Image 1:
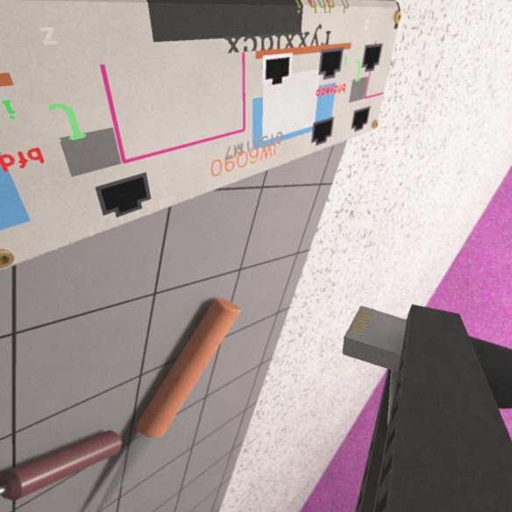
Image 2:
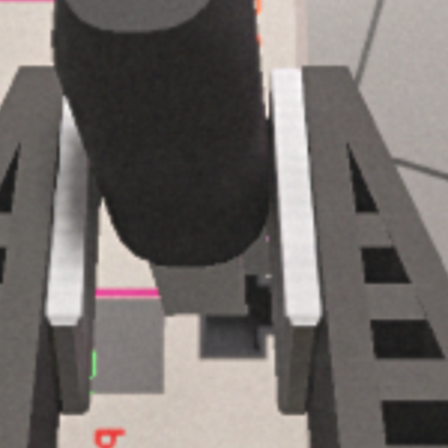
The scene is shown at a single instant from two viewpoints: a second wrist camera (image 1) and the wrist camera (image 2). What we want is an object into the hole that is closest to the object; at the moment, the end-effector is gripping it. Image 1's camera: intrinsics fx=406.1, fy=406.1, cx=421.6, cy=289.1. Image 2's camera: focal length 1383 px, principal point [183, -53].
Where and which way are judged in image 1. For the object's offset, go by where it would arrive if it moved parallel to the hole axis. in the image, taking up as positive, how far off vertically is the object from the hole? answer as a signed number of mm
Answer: +3.4 mm
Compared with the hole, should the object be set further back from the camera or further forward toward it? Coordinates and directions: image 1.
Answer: Further back
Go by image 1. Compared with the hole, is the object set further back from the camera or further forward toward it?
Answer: Further forward
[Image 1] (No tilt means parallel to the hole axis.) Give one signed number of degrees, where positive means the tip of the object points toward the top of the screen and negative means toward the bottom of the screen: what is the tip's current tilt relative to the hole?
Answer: -16
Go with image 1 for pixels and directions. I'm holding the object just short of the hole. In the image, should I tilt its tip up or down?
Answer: Up
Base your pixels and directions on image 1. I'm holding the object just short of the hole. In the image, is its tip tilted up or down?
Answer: Down
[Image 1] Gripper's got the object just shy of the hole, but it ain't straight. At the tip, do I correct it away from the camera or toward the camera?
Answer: Away
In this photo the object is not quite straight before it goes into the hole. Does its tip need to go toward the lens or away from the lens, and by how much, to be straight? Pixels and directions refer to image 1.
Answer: Away from the lens, 5°
